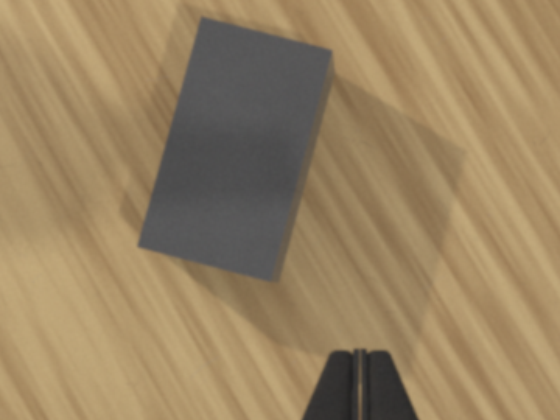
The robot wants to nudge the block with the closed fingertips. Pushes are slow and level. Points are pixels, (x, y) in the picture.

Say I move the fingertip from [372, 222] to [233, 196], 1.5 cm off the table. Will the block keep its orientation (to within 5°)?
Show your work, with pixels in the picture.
In the picture, it goes mostly left.
The center of mass is at [241, 154].
The push's line passes below the center of mass.
Pushing left, below the center of mass, turns it clockwise.
Answer: No
